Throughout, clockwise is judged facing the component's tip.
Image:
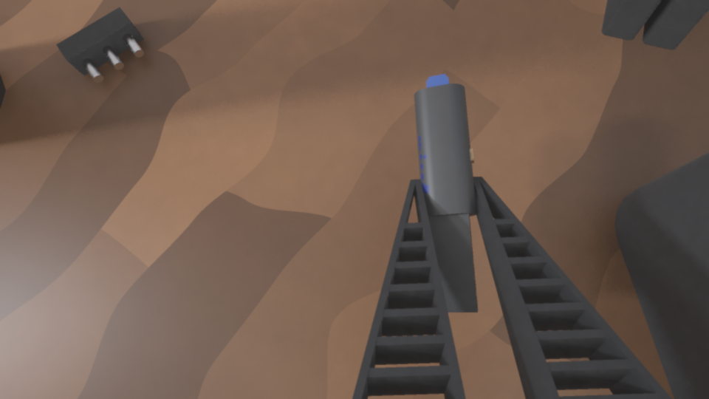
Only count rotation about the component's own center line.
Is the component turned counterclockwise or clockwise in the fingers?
clockwise

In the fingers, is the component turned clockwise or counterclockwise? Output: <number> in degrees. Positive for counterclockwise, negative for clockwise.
-17
